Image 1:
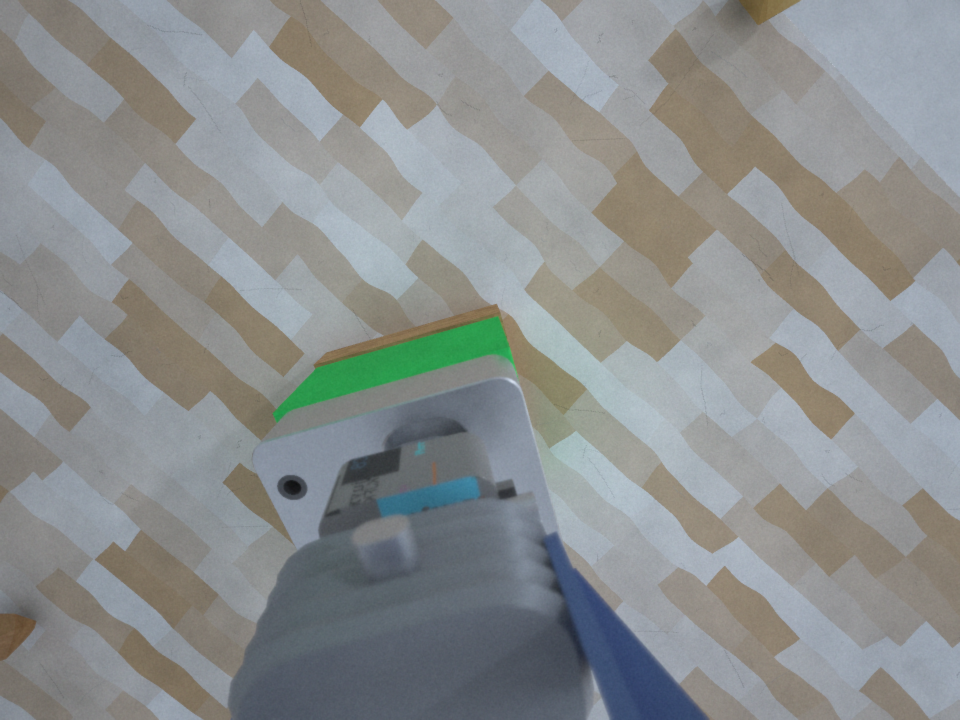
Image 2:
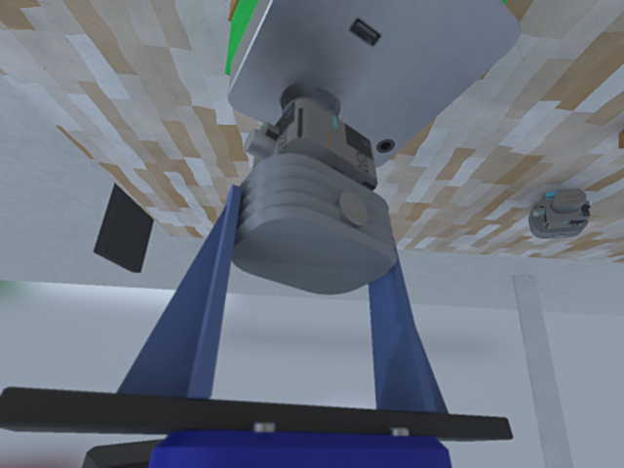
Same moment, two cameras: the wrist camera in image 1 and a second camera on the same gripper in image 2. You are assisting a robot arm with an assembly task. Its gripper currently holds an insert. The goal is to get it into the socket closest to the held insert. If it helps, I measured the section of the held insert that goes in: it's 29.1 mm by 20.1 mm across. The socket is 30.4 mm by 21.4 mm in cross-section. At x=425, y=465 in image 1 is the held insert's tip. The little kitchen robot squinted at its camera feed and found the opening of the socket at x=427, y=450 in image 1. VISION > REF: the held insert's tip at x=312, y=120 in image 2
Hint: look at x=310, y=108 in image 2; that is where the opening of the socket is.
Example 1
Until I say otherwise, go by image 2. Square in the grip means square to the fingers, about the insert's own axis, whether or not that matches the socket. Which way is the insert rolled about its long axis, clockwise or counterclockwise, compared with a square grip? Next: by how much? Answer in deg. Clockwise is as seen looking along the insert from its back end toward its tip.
11° clockwise
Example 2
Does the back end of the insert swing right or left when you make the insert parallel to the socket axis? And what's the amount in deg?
4° right
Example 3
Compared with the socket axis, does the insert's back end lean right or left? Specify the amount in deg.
4° left
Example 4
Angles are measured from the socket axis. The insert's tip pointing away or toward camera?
away
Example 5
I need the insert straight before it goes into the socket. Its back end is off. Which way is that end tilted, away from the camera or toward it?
Toward the camera.
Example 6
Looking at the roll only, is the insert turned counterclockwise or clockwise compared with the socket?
Clockwise
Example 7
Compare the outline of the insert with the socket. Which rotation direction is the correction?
Counterclockwise
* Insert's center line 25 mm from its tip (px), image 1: x=424, y=513
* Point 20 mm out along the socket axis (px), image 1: x=422, y=485
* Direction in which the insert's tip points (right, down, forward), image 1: [-0.12, -0.29, 0.95]
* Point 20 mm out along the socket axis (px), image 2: x=313, y=136
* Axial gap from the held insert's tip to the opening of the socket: 8.9 mm
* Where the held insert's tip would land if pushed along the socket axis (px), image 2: x=311, y=108
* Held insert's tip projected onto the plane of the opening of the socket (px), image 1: x=427, y=451
